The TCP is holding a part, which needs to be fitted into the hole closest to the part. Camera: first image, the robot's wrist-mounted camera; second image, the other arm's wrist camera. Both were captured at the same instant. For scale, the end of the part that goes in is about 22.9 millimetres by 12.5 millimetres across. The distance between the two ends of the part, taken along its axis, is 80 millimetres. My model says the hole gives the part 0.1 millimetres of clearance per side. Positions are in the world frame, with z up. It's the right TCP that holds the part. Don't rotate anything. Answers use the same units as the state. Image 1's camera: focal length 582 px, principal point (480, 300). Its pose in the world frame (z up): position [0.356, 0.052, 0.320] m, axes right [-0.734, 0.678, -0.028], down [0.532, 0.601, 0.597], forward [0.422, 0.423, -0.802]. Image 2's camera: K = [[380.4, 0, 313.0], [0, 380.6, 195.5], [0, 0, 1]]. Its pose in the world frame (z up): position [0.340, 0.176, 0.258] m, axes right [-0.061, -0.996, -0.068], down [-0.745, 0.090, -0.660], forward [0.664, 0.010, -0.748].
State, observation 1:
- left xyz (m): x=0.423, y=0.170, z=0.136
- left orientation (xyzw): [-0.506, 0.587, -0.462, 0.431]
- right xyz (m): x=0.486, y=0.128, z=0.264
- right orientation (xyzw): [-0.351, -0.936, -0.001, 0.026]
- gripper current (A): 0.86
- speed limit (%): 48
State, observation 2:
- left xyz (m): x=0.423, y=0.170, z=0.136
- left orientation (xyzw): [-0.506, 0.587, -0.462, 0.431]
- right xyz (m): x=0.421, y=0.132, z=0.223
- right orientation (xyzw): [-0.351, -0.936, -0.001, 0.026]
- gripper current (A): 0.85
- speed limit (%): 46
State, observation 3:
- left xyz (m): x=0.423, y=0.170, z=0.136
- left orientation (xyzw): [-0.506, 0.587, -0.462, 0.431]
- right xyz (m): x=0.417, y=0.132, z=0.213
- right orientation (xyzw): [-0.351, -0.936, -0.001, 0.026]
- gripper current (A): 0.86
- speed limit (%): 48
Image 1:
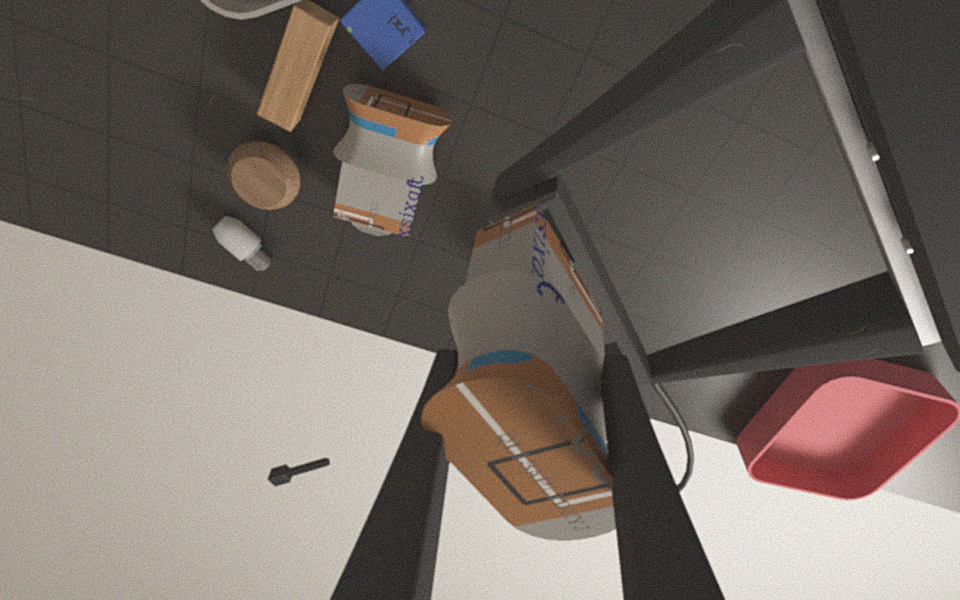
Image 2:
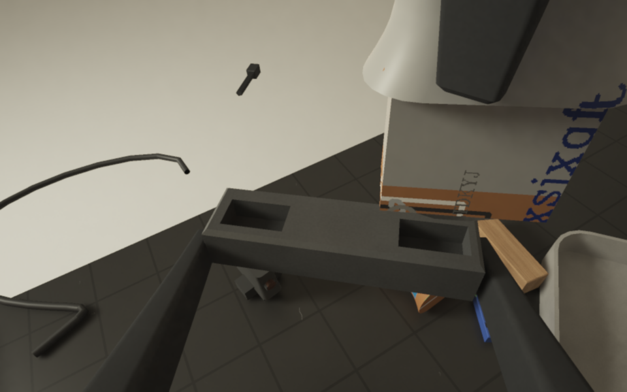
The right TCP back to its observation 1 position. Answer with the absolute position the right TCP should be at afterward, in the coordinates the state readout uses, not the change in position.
x=0.486, y=0.128, z=0.264
